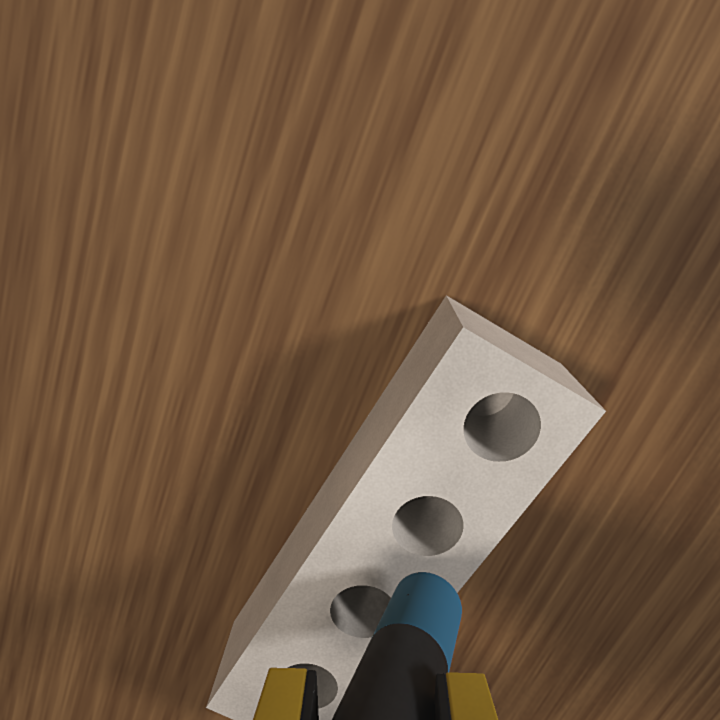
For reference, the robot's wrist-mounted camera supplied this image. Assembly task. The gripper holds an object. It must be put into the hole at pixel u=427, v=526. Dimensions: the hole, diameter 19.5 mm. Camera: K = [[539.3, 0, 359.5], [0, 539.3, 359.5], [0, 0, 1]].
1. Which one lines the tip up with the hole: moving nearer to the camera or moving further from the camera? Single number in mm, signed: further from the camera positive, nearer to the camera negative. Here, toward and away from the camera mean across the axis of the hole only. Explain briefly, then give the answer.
Tip at (427,604), hole at (427,526)
Gap along the axis ≈ 10.5 mm
Pushed straight in, it lands at (424,576)
Its miss has a component of 49.6 px further from the camera
Scale that way ≈ 2.98 px/mm
Offset = 49.6 / 2.98 = 16.6 mm
So: -16.6

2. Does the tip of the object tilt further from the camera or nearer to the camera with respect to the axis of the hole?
further

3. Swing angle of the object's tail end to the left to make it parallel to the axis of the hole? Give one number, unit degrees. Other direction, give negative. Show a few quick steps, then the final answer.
Tip at (427,604)
30 mm back along its center line: (401,677)
If it were straight, that would be at (438,712)
The difference has a component of 32.5 px to the left
At about 4.72 px/mm, that's 32.5 / 4.72 = 6.9 mm
Its tail end leans asin(6.9 / 30) = 13° that way, so its tip points to the right
So: -13
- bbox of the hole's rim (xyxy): [392, 496, 463, 555]
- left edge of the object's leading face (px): (393,603)
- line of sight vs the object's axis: 30°
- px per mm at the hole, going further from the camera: 3.1
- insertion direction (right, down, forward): [0.03, -0.33, 0.94]
